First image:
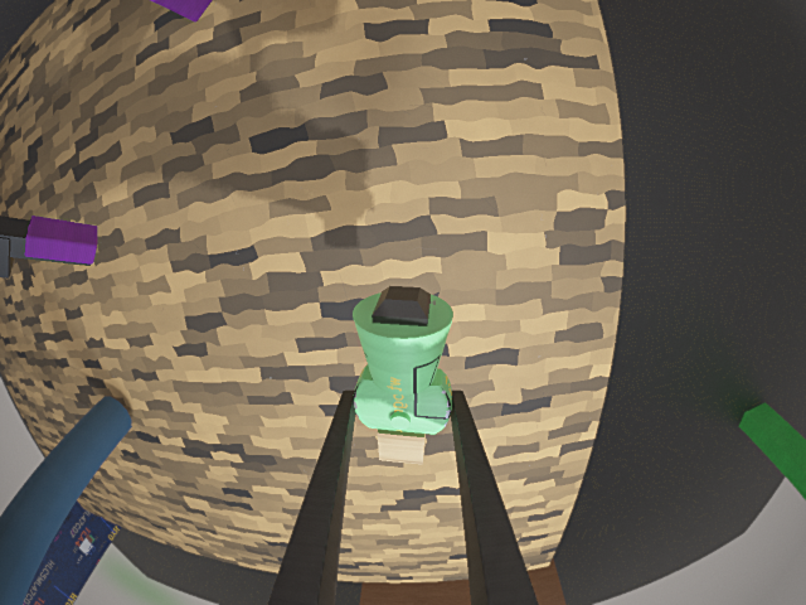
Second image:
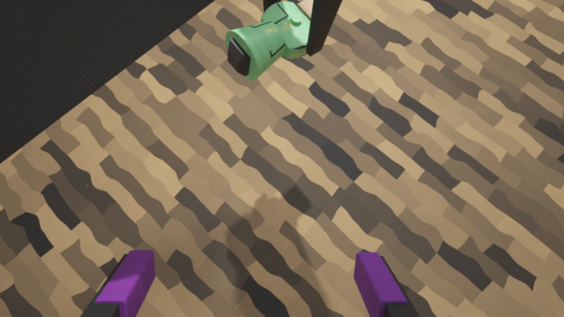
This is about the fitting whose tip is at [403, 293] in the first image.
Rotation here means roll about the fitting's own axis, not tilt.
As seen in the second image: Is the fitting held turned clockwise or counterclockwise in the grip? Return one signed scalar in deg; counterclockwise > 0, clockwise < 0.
-7
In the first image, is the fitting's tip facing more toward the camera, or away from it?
Toward
